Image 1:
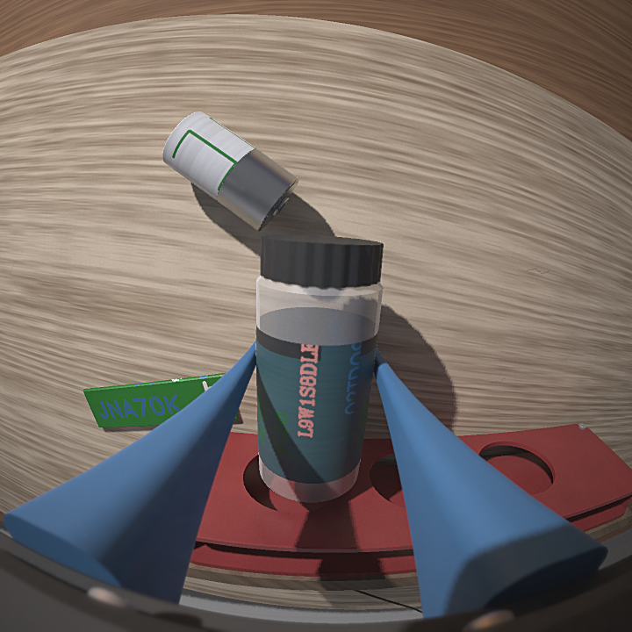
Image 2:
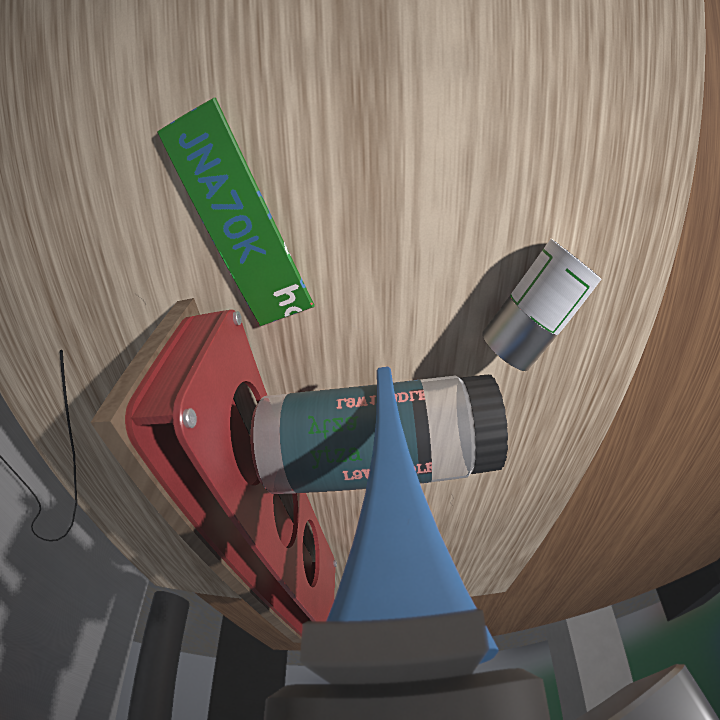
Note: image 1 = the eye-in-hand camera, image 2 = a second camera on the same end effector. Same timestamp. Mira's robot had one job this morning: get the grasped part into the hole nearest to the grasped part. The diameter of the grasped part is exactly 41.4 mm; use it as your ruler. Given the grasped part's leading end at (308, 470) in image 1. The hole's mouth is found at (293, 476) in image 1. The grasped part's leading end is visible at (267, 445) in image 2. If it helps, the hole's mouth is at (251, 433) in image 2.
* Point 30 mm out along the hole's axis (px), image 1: (294, 420)
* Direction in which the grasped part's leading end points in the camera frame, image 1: [-0.05, 0.96, 0.28]
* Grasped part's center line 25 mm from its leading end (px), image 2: (325, 440)
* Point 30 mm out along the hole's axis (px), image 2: (322, 427)
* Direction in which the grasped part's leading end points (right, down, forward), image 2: [-0.99, 0.11, 0.08]
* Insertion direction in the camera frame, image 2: [-0.99, 0.11, 0.08]
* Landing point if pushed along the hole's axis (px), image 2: (256, 445)
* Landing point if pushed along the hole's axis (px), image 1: (308, 478)

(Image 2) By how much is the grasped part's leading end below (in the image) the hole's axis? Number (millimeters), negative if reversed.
5.4

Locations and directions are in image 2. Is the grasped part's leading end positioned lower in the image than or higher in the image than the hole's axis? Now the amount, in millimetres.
5.4 mm lower

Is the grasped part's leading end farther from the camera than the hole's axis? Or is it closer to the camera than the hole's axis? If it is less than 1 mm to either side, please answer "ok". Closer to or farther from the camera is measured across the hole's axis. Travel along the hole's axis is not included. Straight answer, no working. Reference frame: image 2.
Farther

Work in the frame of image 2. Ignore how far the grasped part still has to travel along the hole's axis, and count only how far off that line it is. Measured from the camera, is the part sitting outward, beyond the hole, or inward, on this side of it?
Outward

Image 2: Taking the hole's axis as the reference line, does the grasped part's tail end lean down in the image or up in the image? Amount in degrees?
0 degrees

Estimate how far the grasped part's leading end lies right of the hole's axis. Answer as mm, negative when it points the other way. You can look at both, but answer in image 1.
6.5
